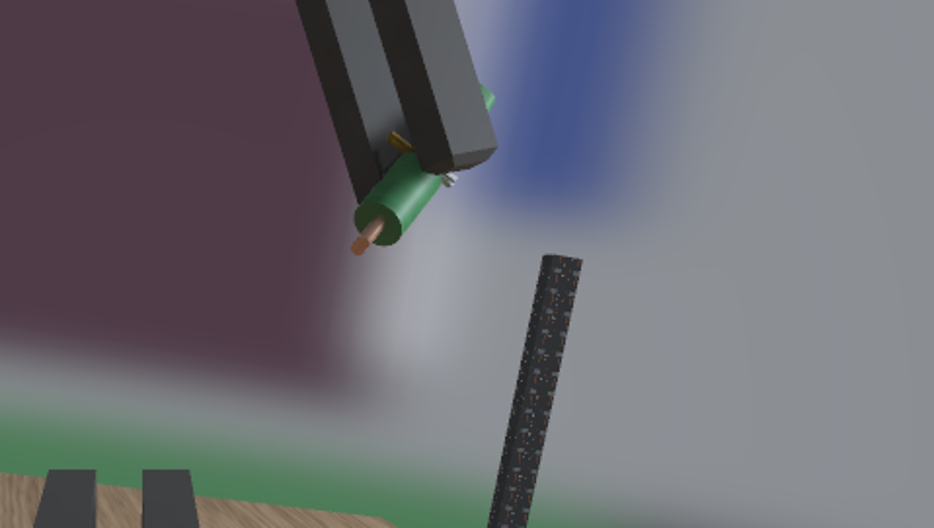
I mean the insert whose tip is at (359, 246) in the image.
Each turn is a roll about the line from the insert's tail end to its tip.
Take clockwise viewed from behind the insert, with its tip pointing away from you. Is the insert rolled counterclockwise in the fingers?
no

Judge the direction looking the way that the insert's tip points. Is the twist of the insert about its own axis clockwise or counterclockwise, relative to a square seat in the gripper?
clockwise

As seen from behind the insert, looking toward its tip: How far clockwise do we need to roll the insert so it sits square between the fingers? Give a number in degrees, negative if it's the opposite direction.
-18

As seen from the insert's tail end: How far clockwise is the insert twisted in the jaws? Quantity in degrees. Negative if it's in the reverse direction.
+18
